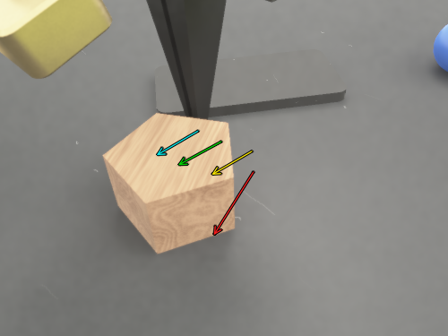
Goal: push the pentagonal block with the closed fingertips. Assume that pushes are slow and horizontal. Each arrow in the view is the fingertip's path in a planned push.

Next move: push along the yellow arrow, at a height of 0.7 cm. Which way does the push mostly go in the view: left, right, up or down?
left

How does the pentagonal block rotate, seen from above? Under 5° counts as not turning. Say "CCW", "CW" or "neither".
neither
